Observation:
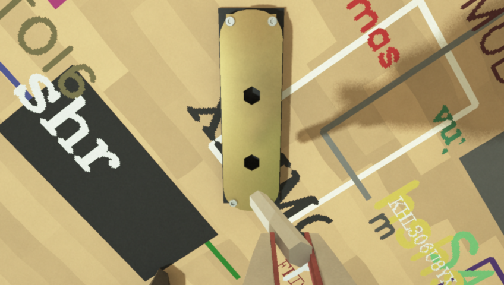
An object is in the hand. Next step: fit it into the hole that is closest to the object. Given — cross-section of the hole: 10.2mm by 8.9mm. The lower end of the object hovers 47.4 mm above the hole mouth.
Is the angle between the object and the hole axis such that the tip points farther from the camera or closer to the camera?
Farther
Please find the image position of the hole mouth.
[251, 162]
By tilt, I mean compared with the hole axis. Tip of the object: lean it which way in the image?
Right
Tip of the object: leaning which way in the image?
Left
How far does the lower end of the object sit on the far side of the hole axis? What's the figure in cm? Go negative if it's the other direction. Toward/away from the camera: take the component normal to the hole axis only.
-0.05
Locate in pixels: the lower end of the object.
[258, 199]
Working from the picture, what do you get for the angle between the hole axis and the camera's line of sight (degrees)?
21°
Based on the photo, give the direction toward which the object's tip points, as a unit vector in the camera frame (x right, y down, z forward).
[-0.24, -0.19, 0.95]
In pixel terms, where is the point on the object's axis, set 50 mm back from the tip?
[299, 252]
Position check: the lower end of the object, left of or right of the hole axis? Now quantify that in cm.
Right, 0.29 cm
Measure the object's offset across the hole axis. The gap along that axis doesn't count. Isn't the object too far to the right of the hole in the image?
Yes
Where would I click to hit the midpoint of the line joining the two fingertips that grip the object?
[289, 238]
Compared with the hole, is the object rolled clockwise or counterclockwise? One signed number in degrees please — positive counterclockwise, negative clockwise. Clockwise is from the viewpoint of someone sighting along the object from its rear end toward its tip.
0
